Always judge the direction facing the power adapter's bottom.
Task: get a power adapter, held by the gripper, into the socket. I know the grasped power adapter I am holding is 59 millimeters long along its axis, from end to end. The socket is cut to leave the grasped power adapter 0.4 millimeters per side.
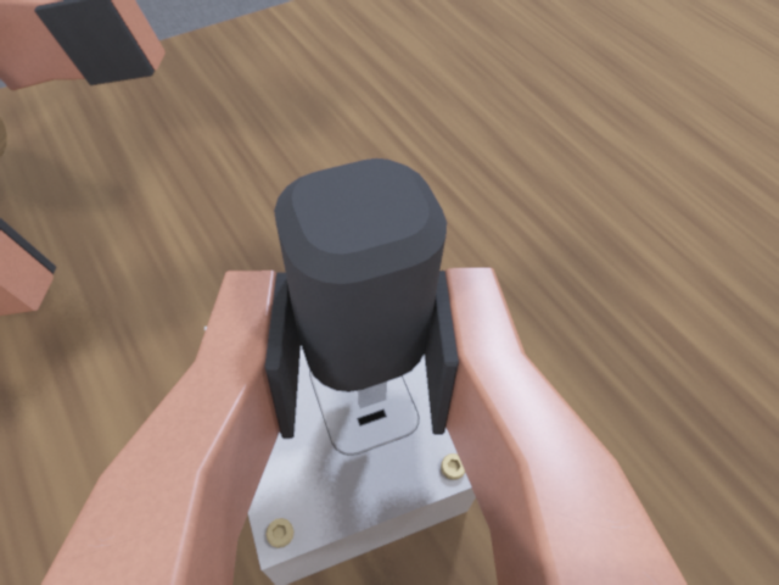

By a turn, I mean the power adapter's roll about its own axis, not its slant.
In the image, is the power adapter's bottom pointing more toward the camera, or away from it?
Away
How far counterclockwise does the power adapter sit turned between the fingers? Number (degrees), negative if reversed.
-19
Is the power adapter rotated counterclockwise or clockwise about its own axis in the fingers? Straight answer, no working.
Clockwise
